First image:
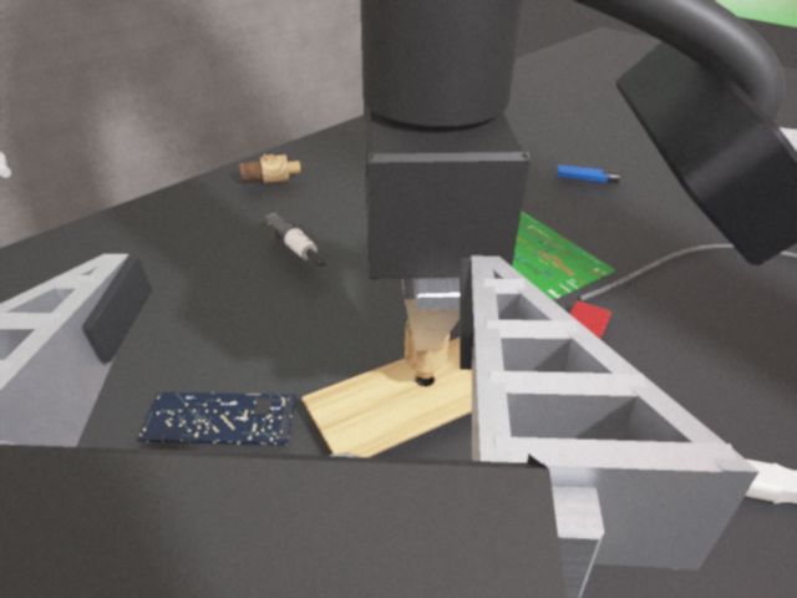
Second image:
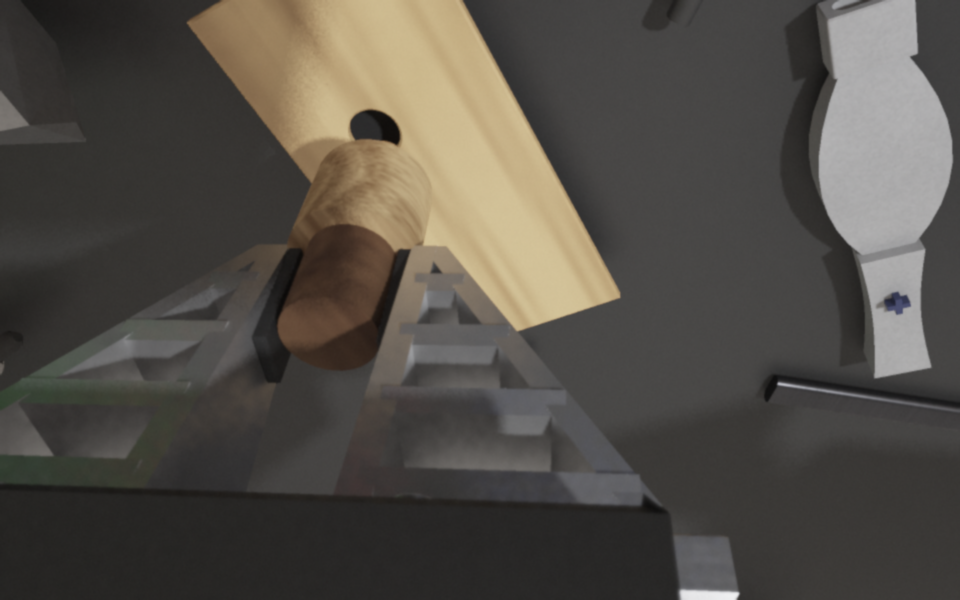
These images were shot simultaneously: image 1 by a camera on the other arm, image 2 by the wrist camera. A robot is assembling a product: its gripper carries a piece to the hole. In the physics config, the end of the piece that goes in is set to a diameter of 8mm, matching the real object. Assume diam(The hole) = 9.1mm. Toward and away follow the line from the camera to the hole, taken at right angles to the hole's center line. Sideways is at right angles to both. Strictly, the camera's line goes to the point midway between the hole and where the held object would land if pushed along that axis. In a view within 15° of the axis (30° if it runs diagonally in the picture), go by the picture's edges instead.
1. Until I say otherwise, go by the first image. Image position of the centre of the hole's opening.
[424, 379]
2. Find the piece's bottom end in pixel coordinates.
[425, 371]
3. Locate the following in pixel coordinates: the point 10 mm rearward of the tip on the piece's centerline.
[426, 355]
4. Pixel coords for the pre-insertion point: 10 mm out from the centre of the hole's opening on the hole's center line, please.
[425, 362]
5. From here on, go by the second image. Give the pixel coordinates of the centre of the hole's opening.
[373, 134]
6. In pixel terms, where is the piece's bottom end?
[383, 161]
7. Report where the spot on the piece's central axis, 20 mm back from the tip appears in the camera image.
[360, 234]
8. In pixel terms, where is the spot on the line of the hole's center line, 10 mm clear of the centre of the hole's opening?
[362, 166]
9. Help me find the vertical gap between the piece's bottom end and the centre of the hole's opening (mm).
8
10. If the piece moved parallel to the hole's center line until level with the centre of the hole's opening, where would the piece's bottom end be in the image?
[391, 137]
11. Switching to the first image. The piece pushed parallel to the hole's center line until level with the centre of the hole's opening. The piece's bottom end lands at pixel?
[424, 384]
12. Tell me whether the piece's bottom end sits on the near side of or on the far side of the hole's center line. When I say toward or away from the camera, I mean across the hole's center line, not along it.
Near side
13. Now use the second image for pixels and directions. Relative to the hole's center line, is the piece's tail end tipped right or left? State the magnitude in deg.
0 degrees
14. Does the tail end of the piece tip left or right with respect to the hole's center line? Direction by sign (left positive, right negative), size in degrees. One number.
0
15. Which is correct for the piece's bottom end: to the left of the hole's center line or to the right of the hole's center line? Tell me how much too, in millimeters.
3 mm right
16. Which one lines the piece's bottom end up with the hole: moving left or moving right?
Left
